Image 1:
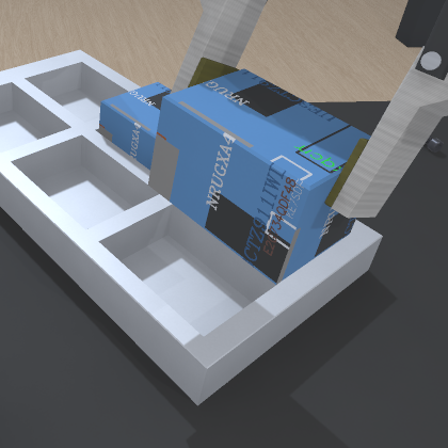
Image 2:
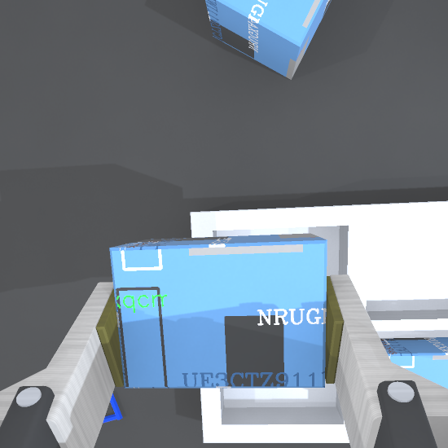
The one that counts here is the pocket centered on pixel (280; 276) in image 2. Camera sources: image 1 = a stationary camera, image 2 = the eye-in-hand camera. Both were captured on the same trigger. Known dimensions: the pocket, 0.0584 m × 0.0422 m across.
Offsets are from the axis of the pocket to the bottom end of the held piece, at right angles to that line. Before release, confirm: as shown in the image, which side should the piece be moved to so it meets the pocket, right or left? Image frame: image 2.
Right
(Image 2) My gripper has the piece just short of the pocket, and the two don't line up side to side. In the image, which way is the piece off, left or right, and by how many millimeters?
Left, 20.3 mm
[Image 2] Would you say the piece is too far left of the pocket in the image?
Yes
